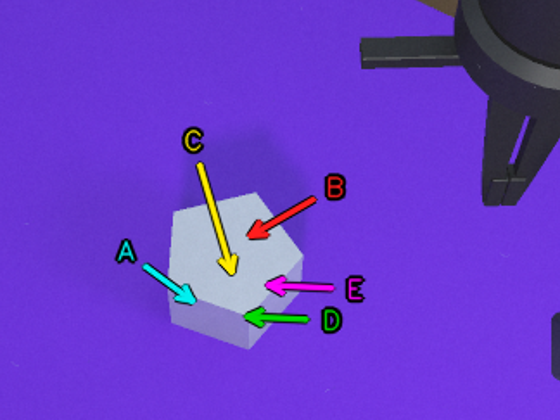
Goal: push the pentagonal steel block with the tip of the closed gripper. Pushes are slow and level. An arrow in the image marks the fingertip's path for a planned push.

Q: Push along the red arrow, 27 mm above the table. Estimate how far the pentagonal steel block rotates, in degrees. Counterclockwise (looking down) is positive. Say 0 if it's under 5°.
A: 13
